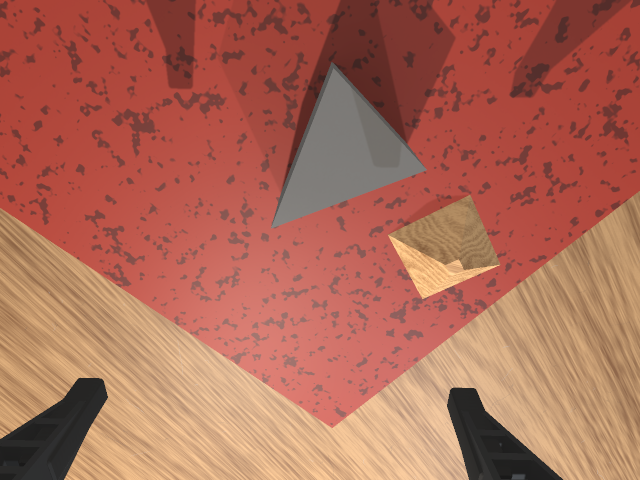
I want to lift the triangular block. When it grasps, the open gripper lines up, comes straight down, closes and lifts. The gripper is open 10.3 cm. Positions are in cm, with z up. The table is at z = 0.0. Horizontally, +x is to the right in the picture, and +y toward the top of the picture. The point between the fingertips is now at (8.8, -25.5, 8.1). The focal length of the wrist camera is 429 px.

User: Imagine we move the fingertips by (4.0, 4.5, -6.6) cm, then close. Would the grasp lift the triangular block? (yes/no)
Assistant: yes

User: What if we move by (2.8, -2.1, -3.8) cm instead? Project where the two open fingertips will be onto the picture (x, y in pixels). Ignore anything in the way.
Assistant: (231, 358) and (487, 364)

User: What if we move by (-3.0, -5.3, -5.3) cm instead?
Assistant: (118, 389) and (339, 394)

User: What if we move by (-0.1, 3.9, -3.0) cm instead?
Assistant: (121, 230) and (437, 239)

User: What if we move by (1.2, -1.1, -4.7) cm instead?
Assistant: (193, 323) and (443, 330)

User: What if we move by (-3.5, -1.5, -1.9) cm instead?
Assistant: (42, 380) and (329, 387)

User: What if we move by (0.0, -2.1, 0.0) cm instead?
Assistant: (120, 436) and (439, 444)

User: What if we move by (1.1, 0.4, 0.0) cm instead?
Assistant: (140, 377) and (487, 386)

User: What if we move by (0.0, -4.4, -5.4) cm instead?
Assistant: (181, 374) and (405, 380)
